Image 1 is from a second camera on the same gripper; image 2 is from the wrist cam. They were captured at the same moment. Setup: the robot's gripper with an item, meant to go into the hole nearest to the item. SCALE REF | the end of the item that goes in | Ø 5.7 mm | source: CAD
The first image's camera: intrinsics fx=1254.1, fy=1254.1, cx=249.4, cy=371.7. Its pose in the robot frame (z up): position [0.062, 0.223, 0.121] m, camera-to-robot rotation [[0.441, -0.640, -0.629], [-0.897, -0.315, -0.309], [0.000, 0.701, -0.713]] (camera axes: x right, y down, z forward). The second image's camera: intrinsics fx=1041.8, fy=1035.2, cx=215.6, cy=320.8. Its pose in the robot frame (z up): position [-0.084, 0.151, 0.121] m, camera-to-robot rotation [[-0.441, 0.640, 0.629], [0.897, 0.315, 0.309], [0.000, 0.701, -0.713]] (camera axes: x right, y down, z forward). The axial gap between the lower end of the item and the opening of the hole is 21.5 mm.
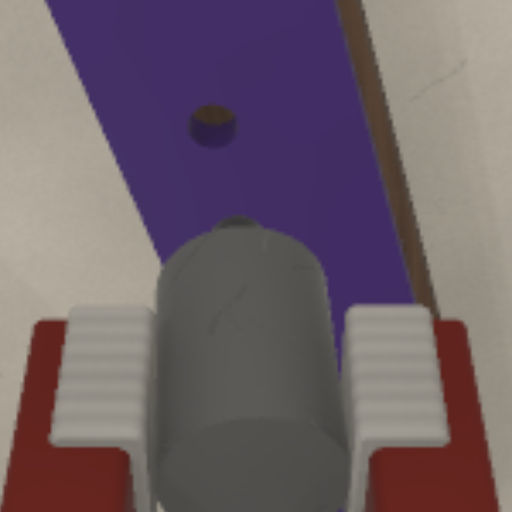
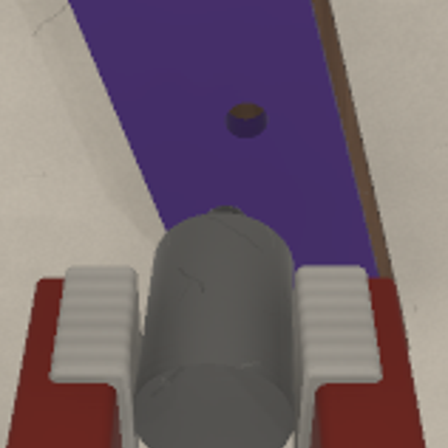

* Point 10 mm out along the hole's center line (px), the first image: [211, 177]
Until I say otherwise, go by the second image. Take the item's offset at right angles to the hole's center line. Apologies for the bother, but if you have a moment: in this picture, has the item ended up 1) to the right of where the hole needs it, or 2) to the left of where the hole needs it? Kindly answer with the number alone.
2
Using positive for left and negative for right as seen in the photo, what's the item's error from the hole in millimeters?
+3 mm
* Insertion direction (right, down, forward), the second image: [0.00, -0.70, 0.71]
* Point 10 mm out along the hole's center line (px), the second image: [248, 163]
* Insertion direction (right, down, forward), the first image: [0.00, -0.70, 0.71]
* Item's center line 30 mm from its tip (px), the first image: [252, 458]
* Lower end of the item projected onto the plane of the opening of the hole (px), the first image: [238, 119]
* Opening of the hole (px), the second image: [246, 120]
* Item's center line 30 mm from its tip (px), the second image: [213, 399]
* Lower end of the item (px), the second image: [226, 222]
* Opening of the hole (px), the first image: [213, 126]
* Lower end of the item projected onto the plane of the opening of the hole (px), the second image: [225, 126]
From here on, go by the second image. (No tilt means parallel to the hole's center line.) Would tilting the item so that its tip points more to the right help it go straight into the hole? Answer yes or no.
no
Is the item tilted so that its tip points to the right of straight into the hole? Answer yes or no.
yes
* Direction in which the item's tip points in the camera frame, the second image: [0.05, -0.69, 0.72]
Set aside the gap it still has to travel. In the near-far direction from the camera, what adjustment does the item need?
Move it nearer the camera.
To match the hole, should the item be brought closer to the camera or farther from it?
Closer
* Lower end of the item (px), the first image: [237, 236]
